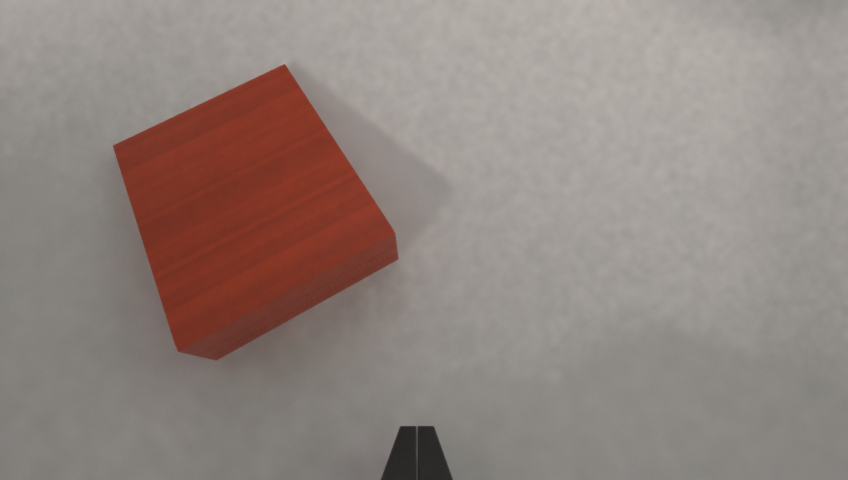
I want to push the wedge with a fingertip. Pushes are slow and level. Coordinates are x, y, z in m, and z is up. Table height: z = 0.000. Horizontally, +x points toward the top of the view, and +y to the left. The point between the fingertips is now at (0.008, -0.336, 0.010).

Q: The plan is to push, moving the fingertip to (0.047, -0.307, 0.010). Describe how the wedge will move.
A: It slides along with almost no turn.

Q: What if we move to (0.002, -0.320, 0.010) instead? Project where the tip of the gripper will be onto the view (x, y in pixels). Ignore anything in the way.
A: (342, 467)

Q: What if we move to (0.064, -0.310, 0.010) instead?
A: (312, 201)
